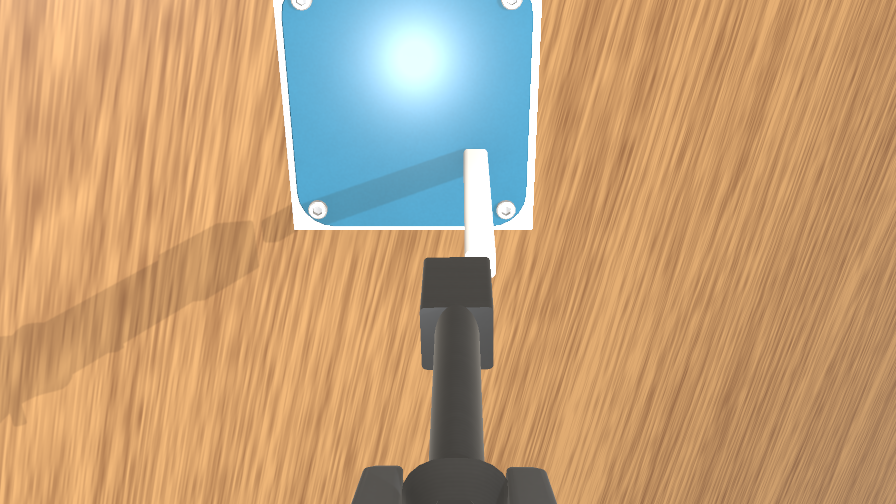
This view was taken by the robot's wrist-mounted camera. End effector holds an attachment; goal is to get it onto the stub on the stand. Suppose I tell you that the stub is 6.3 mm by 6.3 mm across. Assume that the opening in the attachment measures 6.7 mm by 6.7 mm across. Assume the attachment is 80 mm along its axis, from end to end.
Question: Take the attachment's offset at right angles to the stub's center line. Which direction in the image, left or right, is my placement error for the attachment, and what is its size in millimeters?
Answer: Left, 4.7 mm
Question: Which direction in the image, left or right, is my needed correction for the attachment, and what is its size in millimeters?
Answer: Right, 4.7 mm
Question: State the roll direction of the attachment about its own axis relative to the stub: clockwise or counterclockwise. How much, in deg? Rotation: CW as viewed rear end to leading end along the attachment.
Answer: 1 deg counterclockwise
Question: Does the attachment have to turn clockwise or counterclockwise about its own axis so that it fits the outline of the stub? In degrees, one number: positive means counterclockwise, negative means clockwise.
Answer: -1
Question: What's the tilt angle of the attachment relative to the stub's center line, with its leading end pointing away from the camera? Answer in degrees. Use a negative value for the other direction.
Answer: 0
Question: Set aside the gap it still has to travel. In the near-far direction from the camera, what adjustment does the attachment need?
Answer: Move it nearer the camera.
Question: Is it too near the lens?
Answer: No
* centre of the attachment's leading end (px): [457, 285]
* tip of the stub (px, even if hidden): [480, 267]
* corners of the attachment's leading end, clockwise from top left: [423, 256], [490, 256], [490, 313], [425, 314]
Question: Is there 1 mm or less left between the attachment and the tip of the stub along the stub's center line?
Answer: no
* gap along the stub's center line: 6.3 mm
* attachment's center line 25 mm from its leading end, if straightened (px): [457, 356]
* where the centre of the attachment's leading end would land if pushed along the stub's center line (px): [457, 270]
